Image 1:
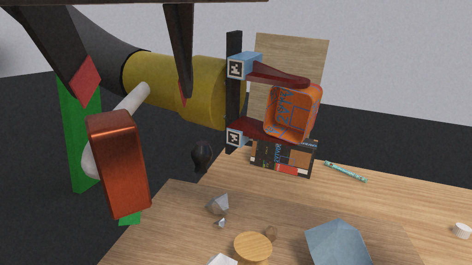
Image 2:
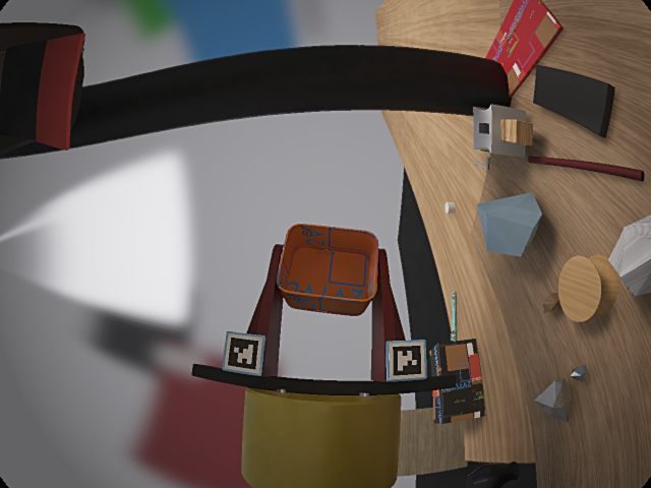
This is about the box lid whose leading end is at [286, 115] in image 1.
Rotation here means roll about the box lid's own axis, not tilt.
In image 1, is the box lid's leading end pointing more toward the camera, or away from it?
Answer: Toward

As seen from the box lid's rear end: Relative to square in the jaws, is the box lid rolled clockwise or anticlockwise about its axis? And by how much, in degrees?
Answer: 5° anticlockwise
